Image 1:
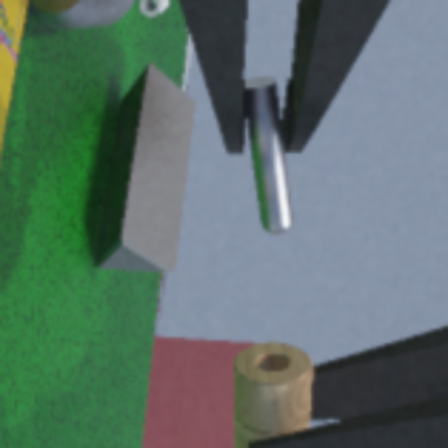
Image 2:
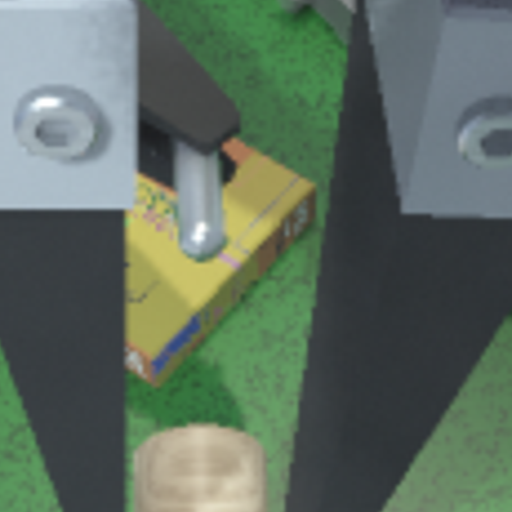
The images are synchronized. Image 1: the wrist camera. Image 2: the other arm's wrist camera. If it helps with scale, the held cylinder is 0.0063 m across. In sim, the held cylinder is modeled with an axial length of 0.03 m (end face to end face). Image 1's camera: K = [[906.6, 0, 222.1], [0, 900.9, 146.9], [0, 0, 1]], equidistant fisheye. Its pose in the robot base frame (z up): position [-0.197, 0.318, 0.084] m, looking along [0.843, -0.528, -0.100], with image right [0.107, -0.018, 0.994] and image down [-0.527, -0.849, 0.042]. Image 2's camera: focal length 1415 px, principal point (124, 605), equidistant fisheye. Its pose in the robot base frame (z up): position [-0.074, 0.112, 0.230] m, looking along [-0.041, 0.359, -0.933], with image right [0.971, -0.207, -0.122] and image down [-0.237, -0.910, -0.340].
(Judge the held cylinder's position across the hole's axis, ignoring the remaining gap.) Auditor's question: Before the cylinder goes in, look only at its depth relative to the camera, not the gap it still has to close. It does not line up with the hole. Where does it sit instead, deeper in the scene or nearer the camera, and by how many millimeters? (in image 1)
Deeper in the scene, 1.1 mm

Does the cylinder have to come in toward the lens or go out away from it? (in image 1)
in

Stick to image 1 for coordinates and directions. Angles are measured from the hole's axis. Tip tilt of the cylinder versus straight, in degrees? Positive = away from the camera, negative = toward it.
+1.6°

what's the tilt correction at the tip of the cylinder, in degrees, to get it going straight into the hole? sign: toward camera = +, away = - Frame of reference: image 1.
+1.6°

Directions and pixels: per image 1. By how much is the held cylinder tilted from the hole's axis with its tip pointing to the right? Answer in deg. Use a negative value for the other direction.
+7.3

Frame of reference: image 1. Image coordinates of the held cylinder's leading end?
(278, 232)

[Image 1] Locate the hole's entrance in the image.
(272, 361)

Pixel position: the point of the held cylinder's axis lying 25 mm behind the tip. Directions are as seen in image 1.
(262, 108)

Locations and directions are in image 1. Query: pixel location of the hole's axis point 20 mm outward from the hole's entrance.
(274, 275)

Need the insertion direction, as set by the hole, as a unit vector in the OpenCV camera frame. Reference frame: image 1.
[0.01, 0.94, 0.34]

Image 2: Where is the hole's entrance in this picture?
(200, 455)

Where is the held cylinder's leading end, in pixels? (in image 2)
(203, 255)

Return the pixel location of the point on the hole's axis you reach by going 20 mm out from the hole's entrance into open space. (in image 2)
(196, 314)

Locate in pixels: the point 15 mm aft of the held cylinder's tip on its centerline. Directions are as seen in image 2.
(197, 174)

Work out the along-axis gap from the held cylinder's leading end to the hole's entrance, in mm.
28.5 mm

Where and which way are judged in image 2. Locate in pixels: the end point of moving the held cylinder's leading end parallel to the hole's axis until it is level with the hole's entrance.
(209, 452)

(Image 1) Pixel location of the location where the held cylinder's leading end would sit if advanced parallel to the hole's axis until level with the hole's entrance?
(276, 359)
